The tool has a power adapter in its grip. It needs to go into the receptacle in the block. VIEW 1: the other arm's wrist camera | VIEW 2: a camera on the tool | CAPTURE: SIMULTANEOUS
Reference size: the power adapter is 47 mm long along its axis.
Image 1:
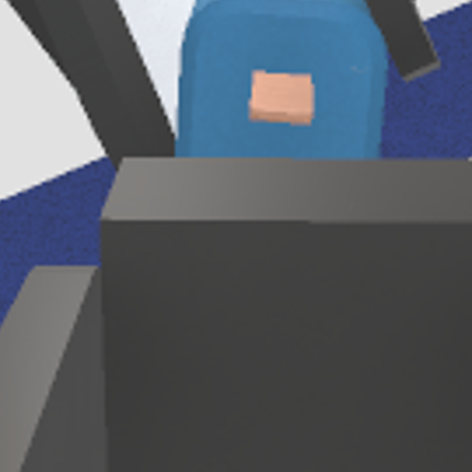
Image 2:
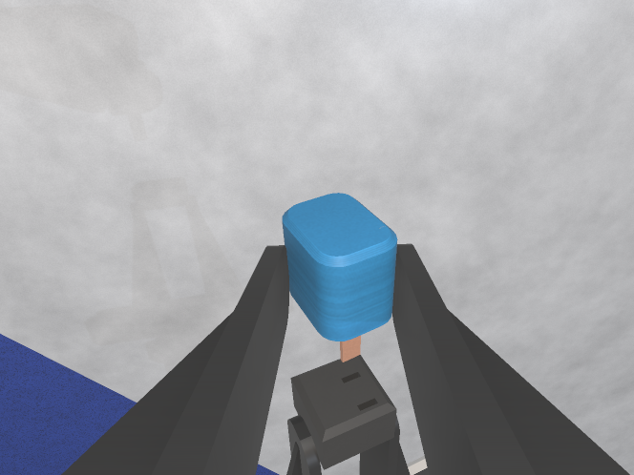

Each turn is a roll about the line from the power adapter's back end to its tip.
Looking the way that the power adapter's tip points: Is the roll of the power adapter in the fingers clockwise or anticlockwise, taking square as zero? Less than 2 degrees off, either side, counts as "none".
anticlockwise
